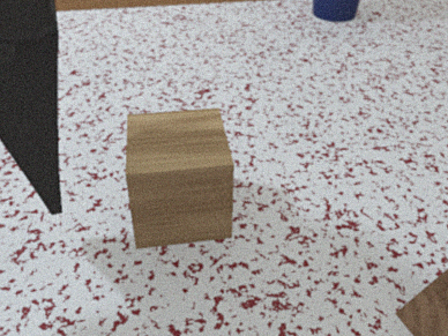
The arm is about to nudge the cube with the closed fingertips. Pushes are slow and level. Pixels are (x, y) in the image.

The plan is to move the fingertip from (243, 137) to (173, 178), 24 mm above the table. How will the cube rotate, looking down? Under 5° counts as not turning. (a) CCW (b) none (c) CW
a
